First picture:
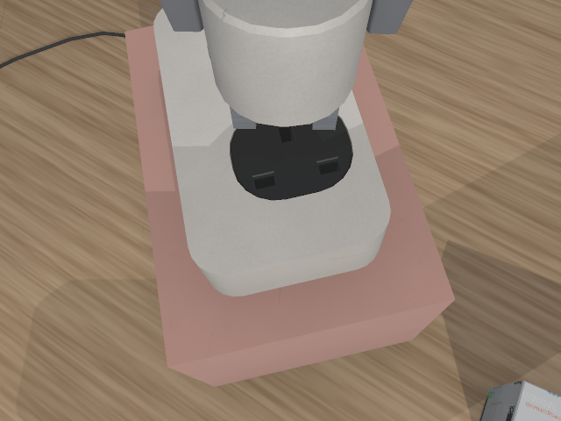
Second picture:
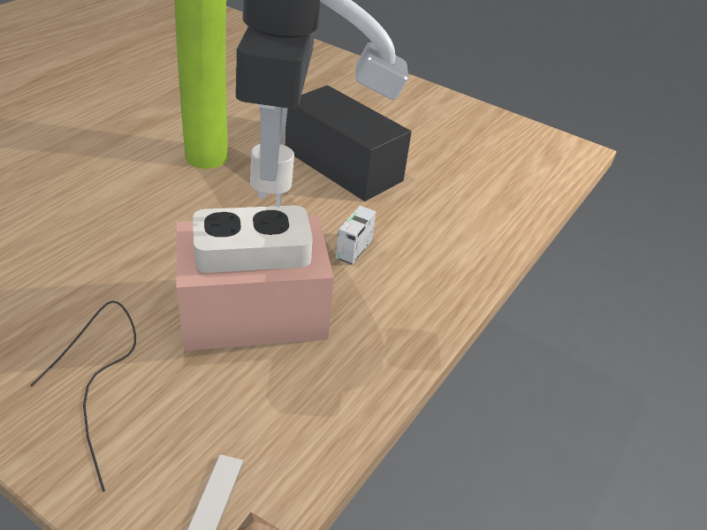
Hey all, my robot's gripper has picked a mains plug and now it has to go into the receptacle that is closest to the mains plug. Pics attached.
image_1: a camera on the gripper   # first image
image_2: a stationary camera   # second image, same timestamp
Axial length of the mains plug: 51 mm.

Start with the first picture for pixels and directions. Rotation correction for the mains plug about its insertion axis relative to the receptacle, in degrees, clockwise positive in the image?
-14

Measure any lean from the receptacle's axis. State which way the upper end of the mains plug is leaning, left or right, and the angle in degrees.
Right, 3 degrees

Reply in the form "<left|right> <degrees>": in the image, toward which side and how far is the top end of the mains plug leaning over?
right 3

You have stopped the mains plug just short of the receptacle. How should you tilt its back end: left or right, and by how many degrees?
Left, 3°

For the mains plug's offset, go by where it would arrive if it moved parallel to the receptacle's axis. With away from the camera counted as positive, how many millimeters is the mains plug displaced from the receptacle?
1.1 mm

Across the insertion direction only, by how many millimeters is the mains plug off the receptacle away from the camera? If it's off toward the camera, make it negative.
+1.1 mm

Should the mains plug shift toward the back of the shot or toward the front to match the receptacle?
Toward the front

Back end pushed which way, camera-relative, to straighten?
Away from the camera.

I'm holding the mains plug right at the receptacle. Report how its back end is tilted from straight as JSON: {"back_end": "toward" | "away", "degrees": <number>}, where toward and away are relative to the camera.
{"back_end": "toward", "degrees": 3}

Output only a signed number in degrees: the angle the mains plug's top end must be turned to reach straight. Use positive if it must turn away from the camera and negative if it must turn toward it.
3
